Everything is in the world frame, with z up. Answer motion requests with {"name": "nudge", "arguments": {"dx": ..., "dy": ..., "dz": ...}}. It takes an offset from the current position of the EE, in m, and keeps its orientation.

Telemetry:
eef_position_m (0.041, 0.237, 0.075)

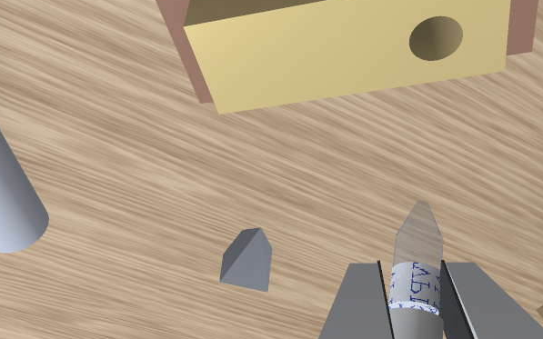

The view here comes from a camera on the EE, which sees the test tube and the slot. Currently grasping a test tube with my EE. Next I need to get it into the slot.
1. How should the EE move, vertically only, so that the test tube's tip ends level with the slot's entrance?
{"name": "nudge", "arguments": {"dx": 0.000, "dy": 0.000, "dz": -0.018}}
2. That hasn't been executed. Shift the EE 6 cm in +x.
{"name": "nudge", "arguments": {"dx": 0.060, "dy": 0.000, "dz": 0.000}}
